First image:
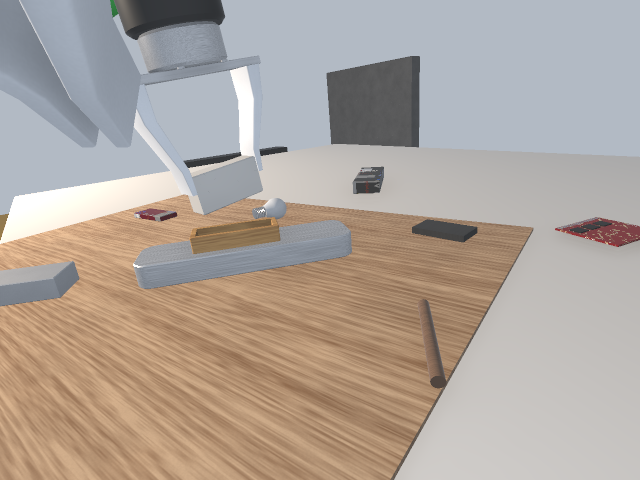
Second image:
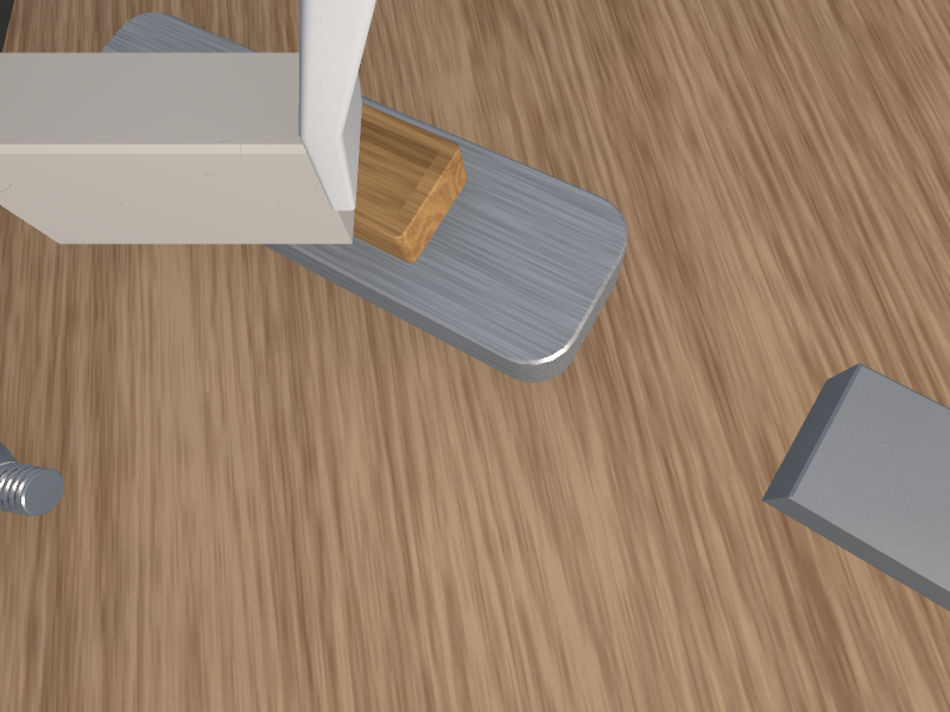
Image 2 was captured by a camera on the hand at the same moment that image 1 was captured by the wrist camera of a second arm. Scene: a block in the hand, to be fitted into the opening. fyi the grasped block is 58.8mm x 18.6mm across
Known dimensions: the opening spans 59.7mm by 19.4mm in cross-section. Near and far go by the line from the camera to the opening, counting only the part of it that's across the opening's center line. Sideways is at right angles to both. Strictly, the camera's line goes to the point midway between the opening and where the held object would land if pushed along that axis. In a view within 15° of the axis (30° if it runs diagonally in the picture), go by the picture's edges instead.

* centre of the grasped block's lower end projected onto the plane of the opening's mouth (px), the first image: (232, 217)
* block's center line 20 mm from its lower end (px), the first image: (223, 179)
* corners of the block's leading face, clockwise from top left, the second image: (83, 169), (353, 169), (348, 241), (68, 241)
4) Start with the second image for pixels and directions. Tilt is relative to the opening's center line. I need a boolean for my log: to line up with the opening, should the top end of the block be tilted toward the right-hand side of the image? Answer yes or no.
no
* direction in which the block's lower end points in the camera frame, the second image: [0.00, 0.27, 0.96]
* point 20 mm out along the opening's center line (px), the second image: (276, 76)
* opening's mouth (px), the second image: (314, 138)
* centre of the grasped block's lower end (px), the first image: (229, 201)
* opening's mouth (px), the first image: (234, 227)
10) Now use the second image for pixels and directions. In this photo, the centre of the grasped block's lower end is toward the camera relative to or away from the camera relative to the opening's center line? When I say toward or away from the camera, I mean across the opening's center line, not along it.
toward
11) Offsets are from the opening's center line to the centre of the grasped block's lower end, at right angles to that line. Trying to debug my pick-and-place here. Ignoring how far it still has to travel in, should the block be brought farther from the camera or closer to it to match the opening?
Farther
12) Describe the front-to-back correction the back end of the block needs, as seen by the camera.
Leaning away from the camera
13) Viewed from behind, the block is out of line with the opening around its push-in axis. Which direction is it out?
Counterclockwise
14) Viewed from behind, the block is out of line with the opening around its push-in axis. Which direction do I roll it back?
Clockwise
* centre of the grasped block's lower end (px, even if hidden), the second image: (213, 205)
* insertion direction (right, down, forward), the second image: [0.13, 0.28, 0.95]
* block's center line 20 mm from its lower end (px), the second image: (162, 144)
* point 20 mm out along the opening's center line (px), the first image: (230, 202)
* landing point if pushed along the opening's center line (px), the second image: (249, 238)
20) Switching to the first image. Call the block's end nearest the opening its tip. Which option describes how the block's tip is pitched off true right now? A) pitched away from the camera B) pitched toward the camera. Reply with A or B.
A
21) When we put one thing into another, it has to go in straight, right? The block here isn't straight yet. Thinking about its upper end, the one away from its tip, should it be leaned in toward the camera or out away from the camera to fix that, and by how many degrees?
Out away from the camera, 3 degrees.
